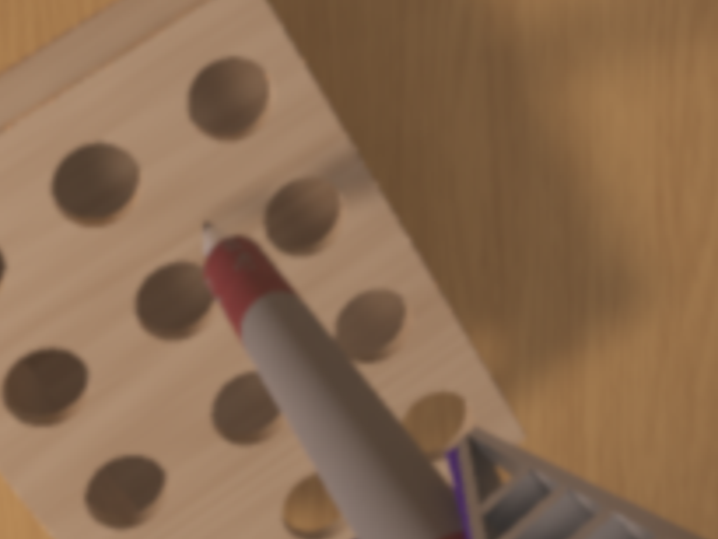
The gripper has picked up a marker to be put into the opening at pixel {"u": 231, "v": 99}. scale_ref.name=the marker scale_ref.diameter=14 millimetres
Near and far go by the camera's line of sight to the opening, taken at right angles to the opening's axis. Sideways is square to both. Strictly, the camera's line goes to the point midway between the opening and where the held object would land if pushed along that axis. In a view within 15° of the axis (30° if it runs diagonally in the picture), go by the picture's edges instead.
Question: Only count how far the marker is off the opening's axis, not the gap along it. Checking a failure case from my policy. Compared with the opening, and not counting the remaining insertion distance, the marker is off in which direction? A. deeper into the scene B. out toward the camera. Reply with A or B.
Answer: A
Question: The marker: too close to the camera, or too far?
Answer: Too far
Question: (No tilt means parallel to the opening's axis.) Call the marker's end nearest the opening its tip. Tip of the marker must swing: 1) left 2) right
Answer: 2
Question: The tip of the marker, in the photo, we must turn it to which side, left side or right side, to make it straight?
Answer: right
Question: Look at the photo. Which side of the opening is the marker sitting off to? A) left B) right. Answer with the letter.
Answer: A
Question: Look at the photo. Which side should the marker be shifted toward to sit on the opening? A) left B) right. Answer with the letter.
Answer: B
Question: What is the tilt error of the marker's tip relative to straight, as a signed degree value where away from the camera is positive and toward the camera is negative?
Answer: +4°
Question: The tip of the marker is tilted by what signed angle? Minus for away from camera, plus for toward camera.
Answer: -4°
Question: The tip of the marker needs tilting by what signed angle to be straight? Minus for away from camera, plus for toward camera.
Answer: +4°
